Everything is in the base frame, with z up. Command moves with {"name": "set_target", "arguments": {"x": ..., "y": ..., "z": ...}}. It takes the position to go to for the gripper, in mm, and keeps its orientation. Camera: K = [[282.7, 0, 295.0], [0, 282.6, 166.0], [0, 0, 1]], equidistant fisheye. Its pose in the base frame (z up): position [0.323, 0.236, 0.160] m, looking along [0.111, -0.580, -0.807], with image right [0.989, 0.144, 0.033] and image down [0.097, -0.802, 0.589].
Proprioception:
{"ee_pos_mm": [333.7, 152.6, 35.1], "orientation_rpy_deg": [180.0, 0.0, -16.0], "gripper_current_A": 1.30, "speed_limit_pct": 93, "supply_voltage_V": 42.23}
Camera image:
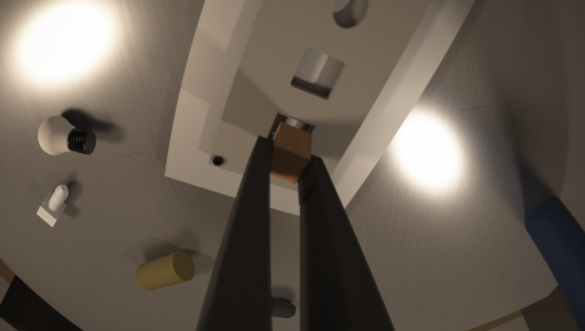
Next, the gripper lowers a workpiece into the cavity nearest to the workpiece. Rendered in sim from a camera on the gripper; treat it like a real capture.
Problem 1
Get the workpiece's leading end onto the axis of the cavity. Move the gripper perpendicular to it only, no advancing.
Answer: {"name": "set_target", "arguments": {"x": 333.3, "y": 153.9, "z": 35.1}}
